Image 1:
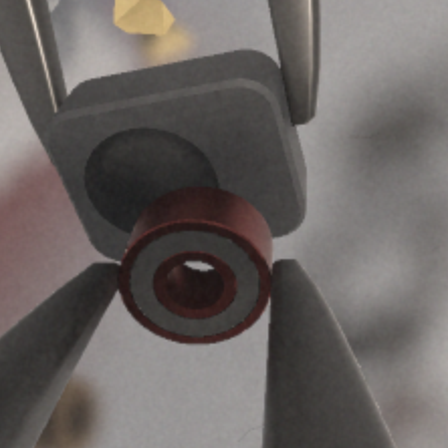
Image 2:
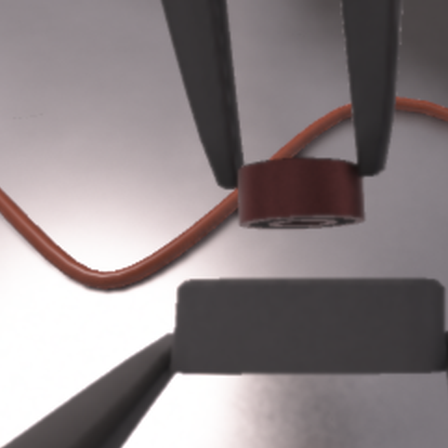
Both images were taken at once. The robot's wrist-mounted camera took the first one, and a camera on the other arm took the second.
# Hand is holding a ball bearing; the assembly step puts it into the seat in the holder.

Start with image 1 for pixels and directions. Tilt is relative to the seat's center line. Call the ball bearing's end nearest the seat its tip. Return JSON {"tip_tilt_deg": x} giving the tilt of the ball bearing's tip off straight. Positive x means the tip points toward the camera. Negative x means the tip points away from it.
{"tip_tilt_deg": -5}

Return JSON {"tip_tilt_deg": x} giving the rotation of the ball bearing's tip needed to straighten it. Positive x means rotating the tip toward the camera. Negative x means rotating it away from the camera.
{"tip_tilt_deg": 5}

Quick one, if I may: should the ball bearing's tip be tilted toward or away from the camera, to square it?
Toward

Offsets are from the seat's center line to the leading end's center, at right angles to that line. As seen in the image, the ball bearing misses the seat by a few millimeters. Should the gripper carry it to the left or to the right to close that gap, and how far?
To the left, 13.1 mm
